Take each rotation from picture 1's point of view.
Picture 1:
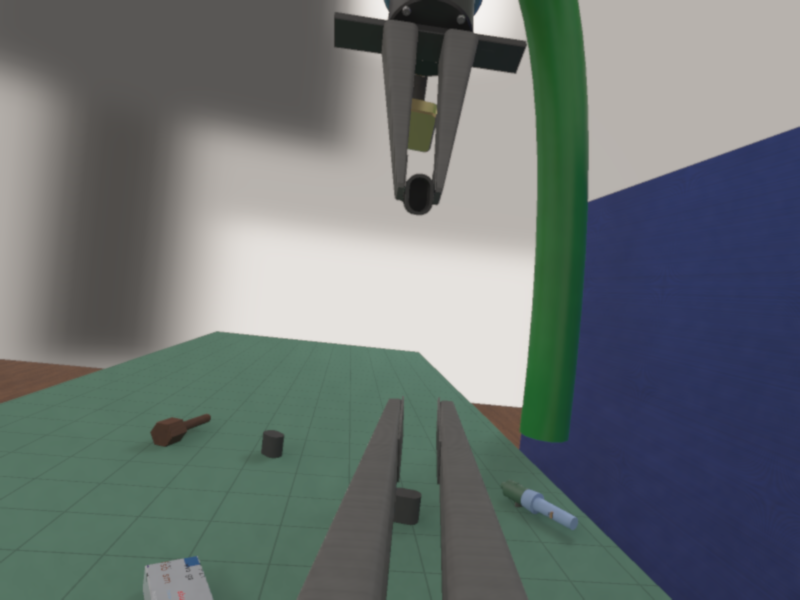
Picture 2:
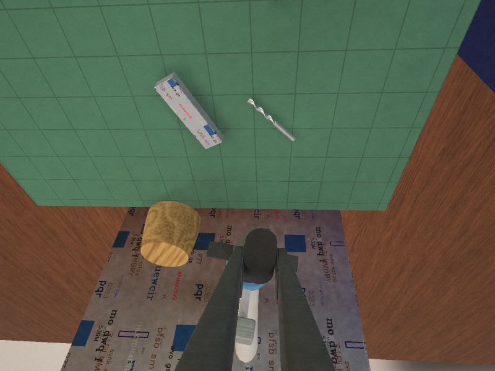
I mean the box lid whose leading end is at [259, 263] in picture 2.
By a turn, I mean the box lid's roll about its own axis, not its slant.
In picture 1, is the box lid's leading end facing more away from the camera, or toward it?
toward
